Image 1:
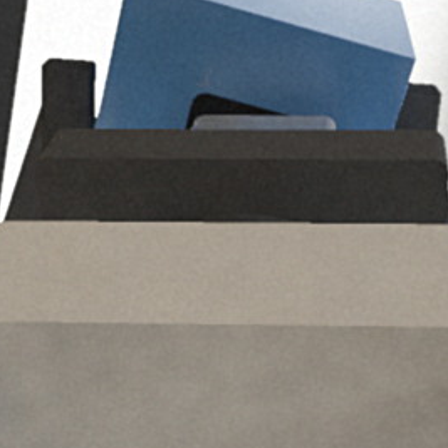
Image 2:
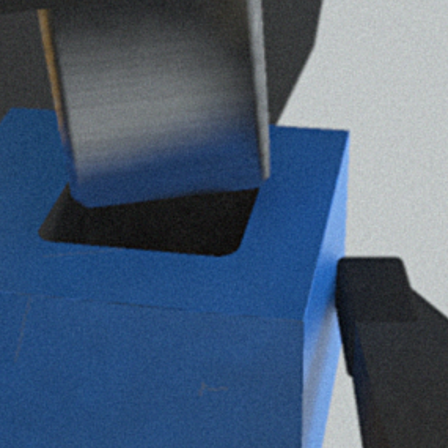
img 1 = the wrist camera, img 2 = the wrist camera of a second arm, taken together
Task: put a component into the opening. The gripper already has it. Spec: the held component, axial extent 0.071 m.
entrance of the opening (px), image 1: [252, 156]
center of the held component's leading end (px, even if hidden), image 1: [266, 161]
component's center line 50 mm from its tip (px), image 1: [229, 322]
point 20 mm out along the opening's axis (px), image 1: [245, 210]
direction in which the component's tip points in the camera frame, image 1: [0.05, -0.48, 0.87]
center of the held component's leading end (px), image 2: [169, 164]
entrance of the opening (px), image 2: [151, 209]
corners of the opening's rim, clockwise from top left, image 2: [77, 165], [263, 179], [236, 258], [31, 240]
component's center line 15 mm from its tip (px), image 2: [153, 30]
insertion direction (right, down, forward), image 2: [0.03, 0.80, 0.60]
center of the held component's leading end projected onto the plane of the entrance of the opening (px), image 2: [171, 202]
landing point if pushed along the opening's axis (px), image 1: [267, 149]
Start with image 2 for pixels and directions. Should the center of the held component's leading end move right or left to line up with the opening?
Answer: left
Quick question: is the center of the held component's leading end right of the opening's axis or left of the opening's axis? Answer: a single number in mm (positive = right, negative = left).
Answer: 2
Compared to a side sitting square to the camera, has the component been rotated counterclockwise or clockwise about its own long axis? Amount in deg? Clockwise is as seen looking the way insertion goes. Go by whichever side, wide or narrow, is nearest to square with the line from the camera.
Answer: clockwise, 0.3°
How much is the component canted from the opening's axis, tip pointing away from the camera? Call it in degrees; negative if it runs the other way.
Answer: -0.7
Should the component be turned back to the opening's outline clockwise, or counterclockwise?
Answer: clockwise
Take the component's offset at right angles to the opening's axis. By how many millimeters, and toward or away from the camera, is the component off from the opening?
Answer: 1 mm away from the camera.
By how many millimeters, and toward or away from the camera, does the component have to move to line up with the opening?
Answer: 1 mm toward the camera.
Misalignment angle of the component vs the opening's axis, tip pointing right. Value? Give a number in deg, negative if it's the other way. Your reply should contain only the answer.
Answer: 2.8
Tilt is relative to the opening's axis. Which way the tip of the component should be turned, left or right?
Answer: It should be turned to the left.
